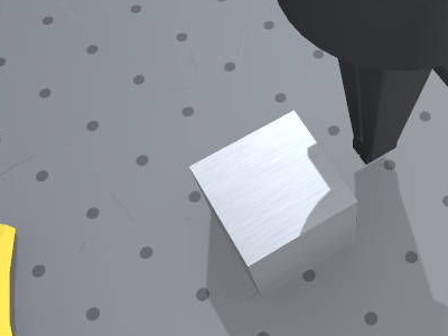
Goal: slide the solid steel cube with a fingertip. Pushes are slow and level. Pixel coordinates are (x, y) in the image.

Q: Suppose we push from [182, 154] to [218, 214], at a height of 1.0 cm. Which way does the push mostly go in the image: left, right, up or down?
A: down

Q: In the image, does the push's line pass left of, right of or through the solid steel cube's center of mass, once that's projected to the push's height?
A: Left of it

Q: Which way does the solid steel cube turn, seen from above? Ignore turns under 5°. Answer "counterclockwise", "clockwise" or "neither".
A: counterclockwise
